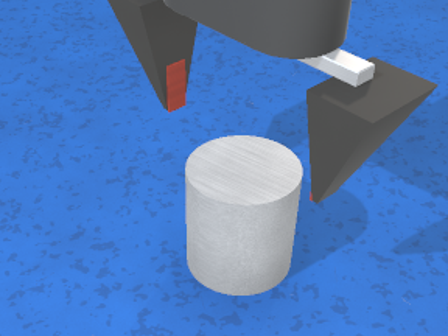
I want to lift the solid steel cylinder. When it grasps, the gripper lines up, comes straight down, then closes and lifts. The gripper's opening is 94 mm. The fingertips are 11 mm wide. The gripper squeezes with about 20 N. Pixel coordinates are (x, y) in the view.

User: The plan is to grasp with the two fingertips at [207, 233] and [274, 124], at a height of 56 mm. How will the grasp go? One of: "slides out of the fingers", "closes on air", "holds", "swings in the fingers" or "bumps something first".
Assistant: holds
